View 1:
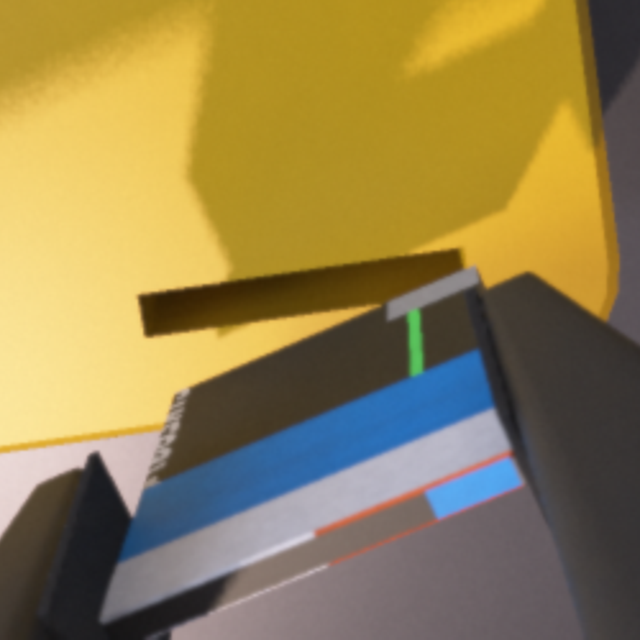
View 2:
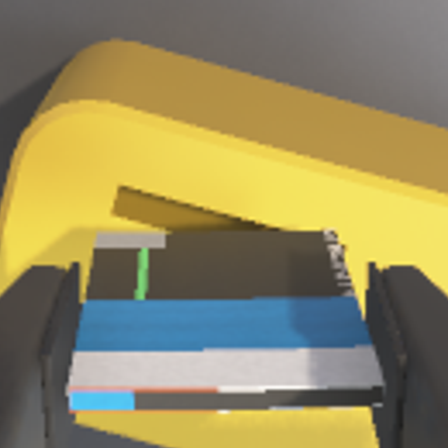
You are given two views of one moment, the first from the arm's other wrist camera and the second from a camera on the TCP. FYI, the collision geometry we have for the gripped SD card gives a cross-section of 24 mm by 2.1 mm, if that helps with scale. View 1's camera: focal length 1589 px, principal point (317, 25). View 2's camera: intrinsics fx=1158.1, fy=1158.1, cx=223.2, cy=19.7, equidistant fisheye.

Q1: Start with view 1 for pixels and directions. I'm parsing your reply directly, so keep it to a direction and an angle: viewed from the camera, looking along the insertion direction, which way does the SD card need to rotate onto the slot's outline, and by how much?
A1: clockwise 16°
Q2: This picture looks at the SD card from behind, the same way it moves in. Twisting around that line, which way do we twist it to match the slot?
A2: Clockwise.
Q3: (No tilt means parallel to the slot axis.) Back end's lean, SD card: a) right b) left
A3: b
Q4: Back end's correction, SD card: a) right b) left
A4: a
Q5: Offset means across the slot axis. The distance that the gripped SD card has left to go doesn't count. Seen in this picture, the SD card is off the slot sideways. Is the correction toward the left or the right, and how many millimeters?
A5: Toward the left, 2.0 mm
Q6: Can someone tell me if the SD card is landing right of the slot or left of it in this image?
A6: It's landing right of it.
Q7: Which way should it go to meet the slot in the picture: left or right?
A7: Left
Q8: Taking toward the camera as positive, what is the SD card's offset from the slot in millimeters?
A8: -1.0 mm
